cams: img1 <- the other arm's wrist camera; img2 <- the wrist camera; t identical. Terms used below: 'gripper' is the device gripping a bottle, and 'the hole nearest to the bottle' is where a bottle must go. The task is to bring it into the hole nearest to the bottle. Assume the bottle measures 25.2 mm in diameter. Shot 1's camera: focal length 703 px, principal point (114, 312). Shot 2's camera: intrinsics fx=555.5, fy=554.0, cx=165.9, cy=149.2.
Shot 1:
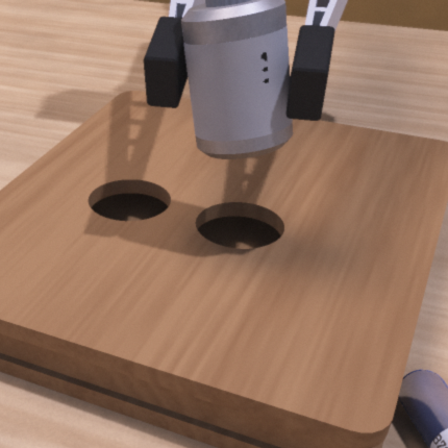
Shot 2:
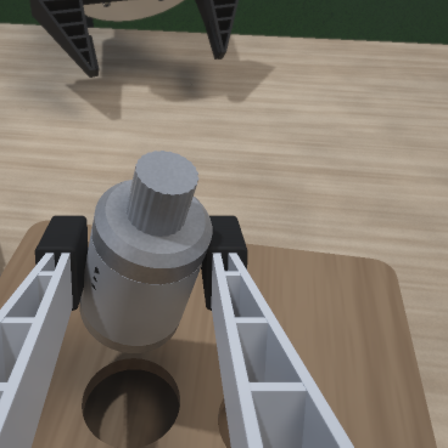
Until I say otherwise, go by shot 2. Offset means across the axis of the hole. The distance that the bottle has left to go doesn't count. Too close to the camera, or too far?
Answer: Too far.
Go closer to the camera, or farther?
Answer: Closer.
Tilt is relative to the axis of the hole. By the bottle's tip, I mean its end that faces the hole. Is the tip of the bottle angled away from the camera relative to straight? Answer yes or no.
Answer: yes
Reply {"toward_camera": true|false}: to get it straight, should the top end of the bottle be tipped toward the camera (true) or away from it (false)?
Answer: {"toward_camera": false}
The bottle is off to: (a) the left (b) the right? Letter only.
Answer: b
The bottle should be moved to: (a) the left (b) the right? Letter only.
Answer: a
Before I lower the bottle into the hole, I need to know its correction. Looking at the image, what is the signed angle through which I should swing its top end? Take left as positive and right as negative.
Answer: 10°
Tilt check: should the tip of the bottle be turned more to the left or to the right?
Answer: right
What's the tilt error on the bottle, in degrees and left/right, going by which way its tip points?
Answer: 10° left
